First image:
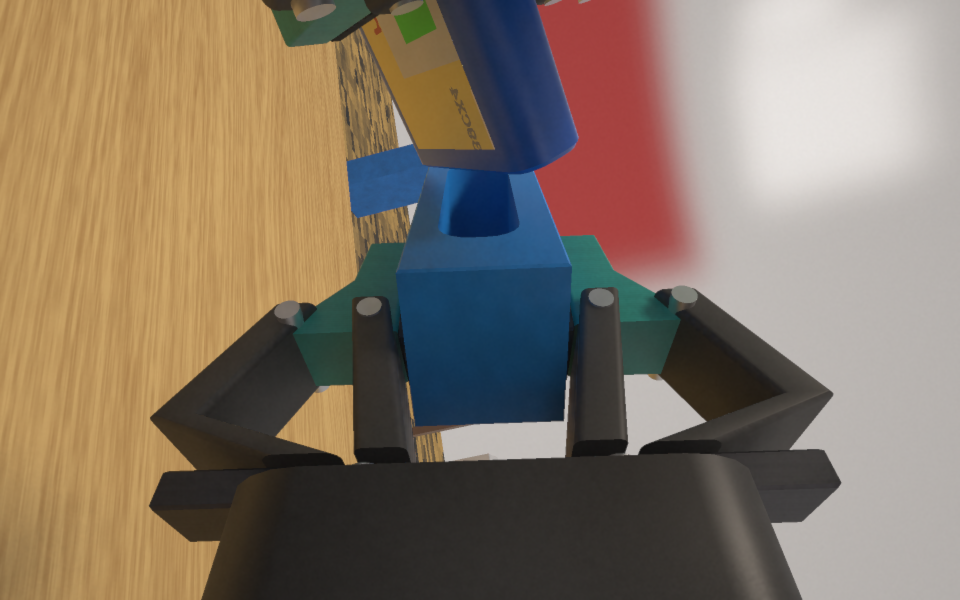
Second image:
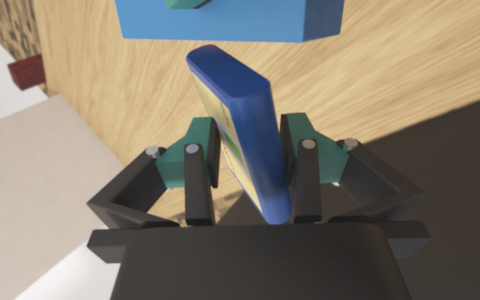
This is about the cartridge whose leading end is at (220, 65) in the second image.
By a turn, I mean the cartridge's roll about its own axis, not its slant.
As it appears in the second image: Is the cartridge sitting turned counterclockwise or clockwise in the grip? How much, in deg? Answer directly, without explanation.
counterclockwise, 27°
